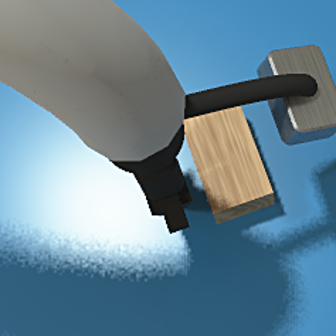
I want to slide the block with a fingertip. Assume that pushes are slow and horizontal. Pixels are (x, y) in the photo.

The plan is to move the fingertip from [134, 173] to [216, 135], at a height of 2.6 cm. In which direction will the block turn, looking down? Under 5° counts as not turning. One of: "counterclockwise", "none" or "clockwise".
clockwise
